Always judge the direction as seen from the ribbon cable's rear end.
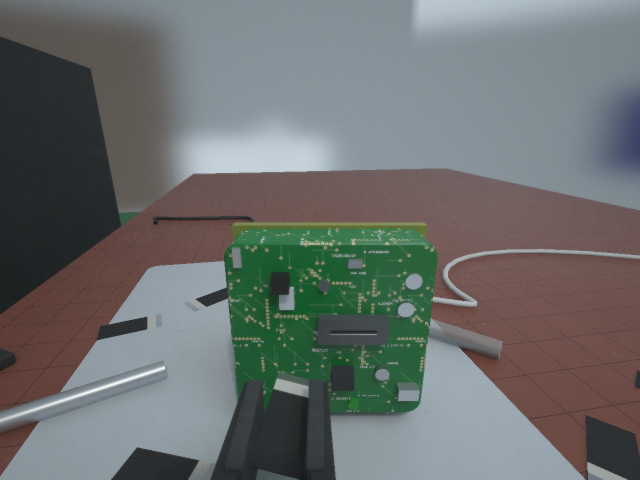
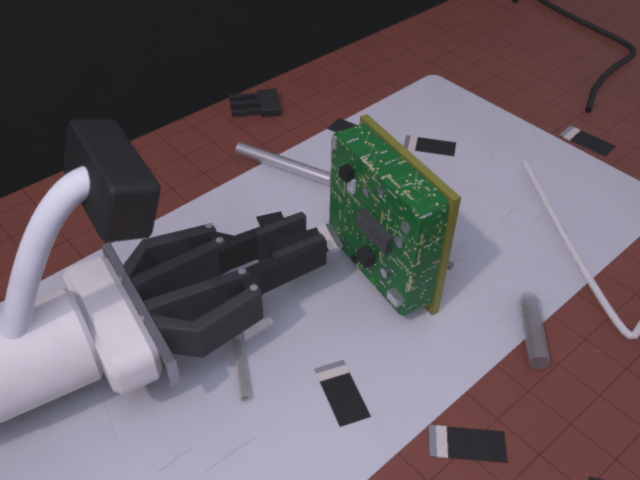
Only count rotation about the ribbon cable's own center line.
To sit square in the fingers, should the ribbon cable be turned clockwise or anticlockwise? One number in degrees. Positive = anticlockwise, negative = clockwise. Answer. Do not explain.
+11.7
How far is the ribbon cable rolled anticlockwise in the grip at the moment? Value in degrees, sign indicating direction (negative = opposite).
-11.7
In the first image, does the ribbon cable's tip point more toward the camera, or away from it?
away
